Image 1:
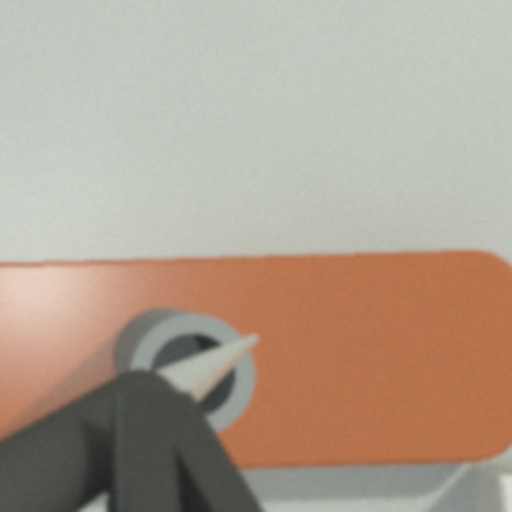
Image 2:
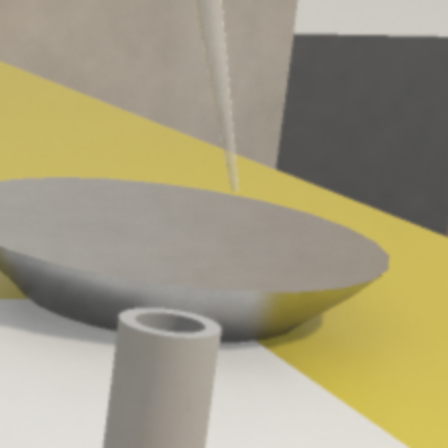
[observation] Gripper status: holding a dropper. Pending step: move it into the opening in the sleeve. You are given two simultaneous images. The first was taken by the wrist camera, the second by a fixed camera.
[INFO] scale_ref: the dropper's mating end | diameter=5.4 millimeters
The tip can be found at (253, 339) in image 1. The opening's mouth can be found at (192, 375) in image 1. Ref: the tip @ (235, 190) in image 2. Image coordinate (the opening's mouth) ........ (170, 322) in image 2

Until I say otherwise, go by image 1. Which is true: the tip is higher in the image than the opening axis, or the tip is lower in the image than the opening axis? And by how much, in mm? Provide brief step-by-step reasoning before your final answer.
Tip at (253, 339), opening at (192, 375)
Gap along the axis ≈ 20.5 mm
Pushed straight in, it lands at (230, 333)
Its miss has a component of 42.6 px toward the top of the picture
Scale that way ≈ 8.41 px/mm
Offset = 42.6 / 8.41 = 5.1 mm
=> 5.1 mm higher

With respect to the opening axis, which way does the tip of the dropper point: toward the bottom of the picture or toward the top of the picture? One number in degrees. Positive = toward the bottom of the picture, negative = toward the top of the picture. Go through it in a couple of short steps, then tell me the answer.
Tip at (253, 339)
50 mm back along its center line: (119, 425)
If it were straight, that would be at (335, 363)
The difference has a component of 65.2 px toward the bottom of the picture
At about 12.63 px/mm, that's 65.2 / 12.63 = 5.2 mm
Its back end leans asin(5.2 / 50) = 6° that way, so its tip points toward the top of the picture
=> -6

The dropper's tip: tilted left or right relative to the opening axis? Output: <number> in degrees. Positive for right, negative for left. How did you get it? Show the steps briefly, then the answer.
Tip at (253, 339)
50 mm back along its center line: (119, 425)
If it were straight, that would be at (335, 363)
The difference has a component of 210.6 px left
At about 12.72 px/mm, that's 210.6 / 12.72 = 16.6 mm
Its back end leans asin(16.6 / 50) = 19° that way, so its tip points right
=> 19
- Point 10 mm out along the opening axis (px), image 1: (200, 381)
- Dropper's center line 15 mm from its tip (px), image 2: (220, 85)
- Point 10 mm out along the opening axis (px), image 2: (179, 254)
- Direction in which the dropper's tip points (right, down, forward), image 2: [0.14, 0.98, -0.13]
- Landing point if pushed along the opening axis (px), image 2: (216, 330)

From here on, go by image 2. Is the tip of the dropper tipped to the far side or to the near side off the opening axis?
Near side
